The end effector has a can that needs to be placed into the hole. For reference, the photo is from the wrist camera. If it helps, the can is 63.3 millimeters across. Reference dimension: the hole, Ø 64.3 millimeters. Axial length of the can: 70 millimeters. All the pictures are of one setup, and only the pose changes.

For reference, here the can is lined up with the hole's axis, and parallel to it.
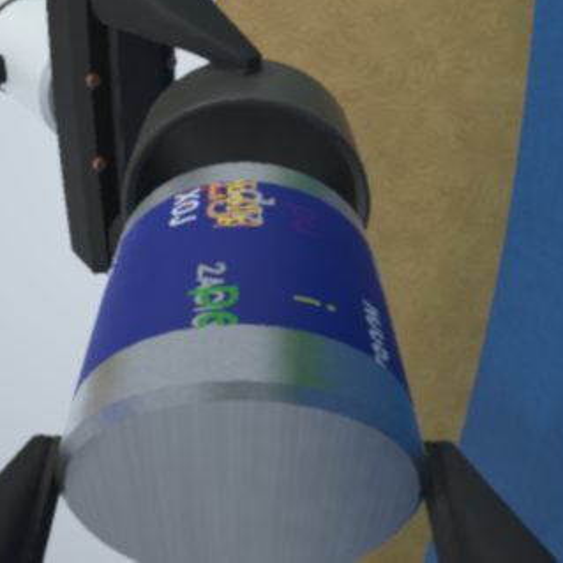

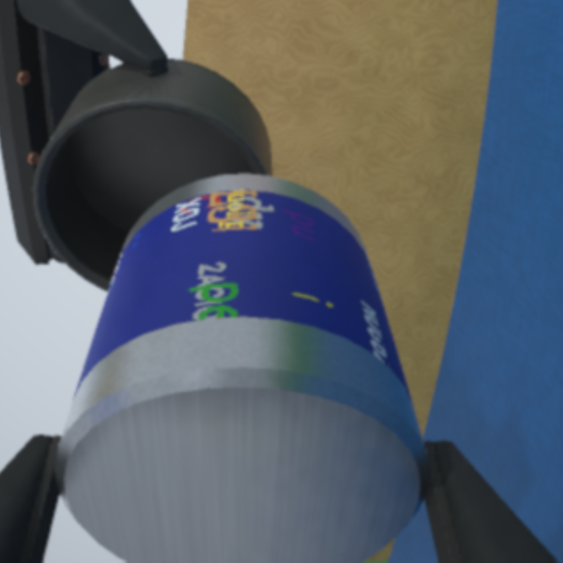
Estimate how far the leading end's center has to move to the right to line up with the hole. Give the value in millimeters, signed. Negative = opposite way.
-27
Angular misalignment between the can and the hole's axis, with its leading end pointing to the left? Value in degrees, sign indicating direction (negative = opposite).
-0.7
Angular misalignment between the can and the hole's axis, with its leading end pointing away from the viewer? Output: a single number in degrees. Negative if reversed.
5.4

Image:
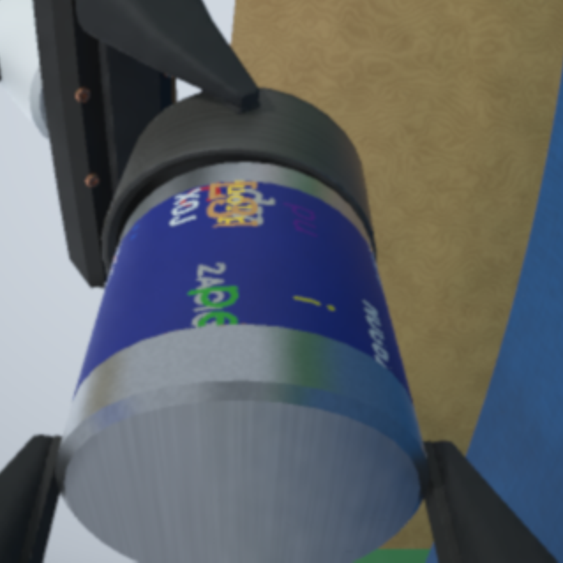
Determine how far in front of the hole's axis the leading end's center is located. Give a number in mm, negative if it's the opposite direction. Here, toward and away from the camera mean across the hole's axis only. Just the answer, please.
3
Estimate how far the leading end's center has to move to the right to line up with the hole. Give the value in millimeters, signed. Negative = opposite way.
-2
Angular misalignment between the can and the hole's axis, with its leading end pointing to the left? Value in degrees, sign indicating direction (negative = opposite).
2.7
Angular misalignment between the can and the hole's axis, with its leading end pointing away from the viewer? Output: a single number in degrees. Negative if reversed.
4.8

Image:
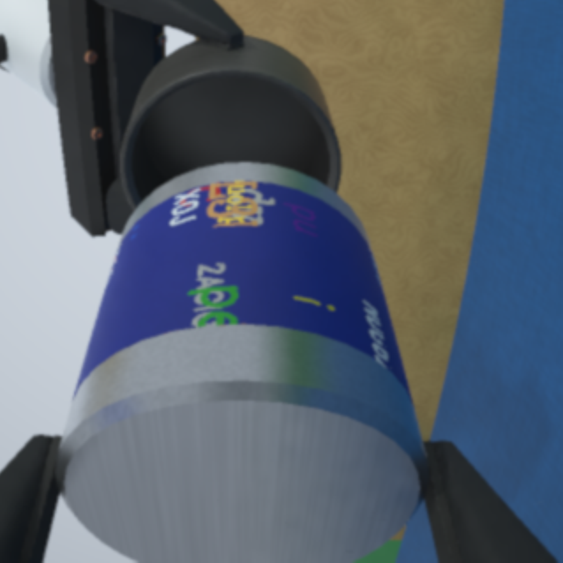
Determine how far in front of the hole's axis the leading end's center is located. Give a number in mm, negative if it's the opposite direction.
3
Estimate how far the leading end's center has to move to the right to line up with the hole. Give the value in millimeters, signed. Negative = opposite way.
-4
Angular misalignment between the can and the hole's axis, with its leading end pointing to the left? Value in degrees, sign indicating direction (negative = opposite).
-1.3
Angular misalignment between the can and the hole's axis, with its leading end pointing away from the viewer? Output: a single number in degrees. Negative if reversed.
1.9

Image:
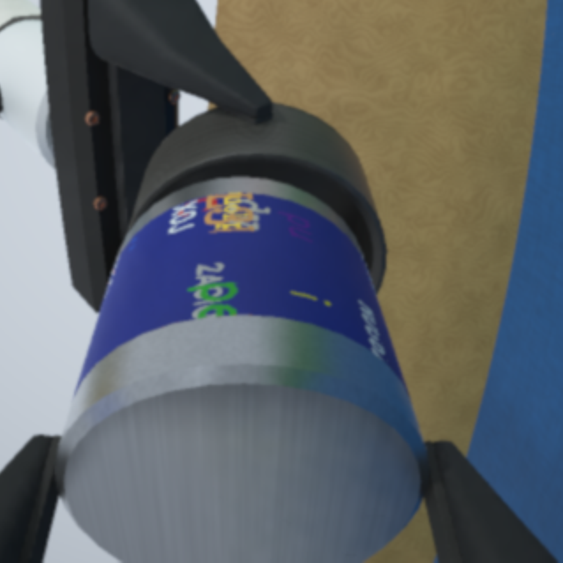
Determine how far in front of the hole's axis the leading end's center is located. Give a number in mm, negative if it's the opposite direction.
3
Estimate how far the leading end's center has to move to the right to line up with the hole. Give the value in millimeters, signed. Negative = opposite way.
4
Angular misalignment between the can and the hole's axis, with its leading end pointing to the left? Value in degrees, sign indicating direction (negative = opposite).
1.0
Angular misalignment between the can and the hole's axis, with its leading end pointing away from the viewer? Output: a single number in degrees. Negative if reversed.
5.0

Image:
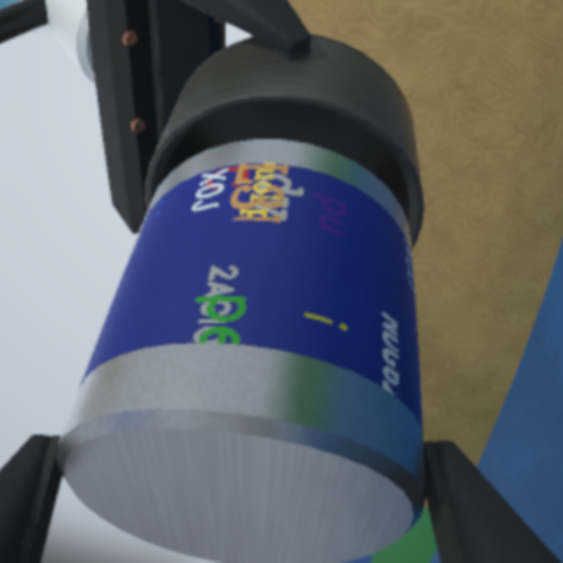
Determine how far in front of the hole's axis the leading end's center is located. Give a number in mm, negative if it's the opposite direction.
0
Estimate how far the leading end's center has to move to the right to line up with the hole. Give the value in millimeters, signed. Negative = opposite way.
0
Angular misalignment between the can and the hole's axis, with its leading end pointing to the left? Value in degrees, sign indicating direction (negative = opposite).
0.0
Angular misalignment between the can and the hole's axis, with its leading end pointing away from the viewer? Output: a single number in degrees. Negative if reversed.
0.0

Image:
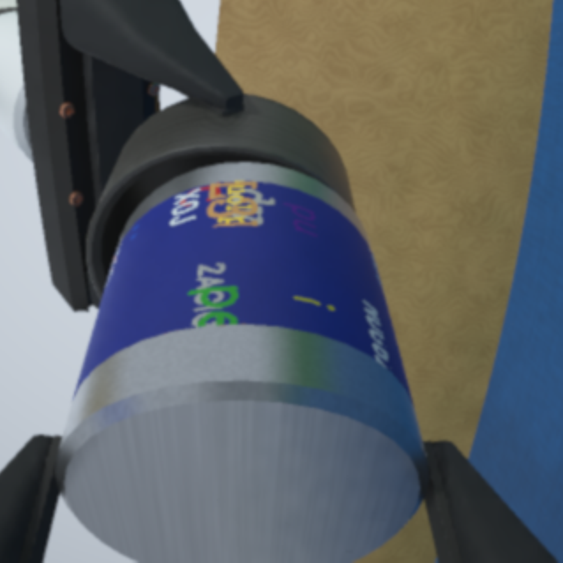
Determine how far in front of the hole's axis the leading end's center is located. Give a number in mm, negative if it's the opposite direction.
2
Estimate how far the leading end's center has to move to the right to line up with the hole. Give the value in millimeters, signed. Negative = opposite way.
-5
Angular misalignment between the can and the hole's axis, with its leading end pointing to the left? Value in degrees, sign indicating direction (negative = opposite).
1.3
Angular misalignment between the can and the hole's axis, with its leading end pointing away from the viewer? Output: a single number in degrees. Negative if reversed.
0.0

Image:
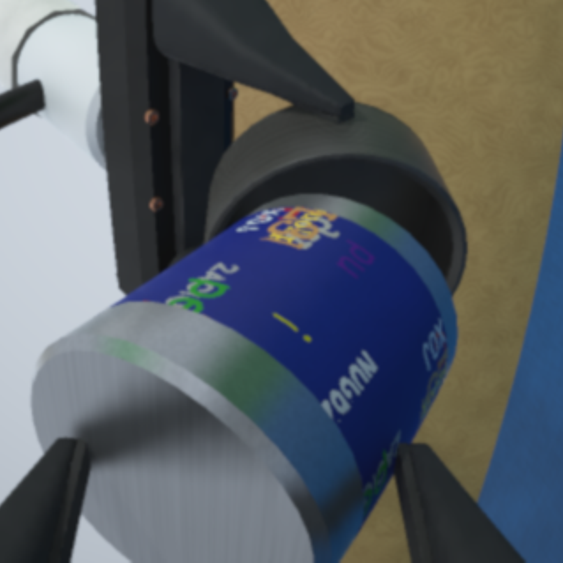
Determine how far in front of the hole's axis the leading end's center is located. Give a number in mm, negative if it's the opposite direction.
1
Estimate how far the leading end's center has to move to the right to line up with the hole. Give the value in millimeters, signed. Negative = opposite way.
3
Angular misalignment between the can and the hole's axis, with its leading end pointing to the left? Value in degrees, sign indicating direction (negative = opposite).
-29.1
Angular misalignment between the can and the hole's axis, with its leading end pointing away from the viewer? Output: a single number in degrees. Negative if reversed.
14.2
